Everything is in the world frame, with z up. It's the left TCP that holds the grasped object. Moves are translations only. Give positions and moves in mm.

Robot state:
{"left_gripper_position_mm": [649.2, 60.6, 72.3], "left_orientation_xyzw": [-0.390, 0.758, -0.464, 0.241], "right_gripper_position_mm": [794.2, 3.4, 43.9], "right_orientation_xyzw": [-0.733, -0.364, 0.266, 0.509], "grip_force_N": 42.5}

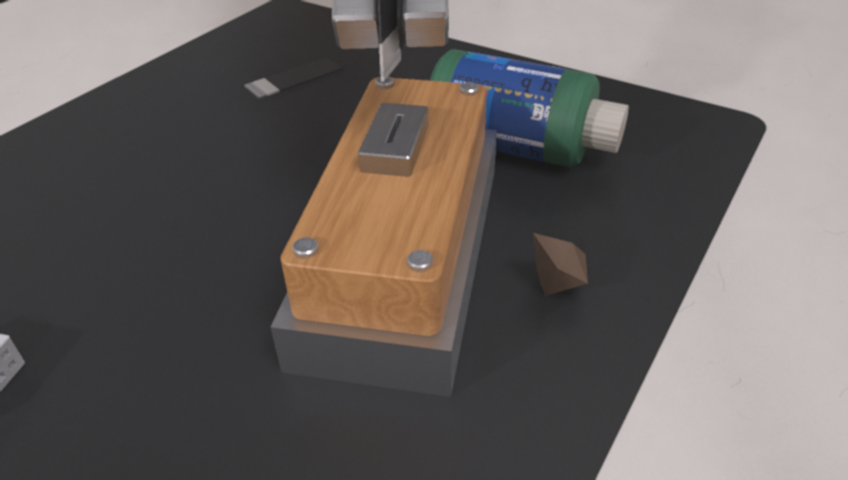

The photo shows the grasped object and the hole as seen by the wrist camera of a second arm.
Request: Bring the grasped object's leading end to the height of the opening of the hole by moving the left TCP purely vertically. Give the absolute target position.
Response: [649.2, 60.6, 54.4]

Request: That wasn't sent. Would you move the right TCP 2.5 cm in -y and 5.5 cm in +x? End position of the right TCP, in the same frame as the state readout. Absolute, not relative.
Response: [849.2, -21.6, 43.9]

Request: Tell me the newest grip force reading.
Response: 42.5 N
